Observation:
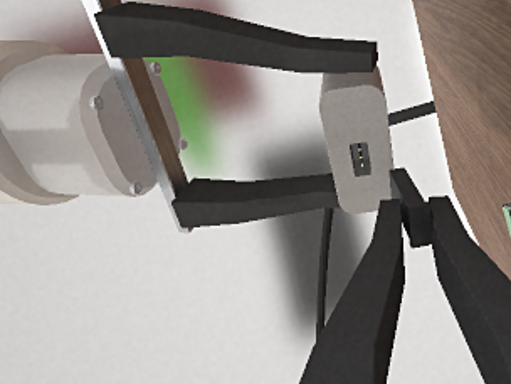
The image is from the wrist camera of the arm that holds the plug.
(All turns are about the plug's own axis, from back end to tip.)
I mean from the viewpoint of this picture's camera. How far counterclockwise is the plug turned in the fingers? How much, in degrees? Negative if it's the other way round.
0.9

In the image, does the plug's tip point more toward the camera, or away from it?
away
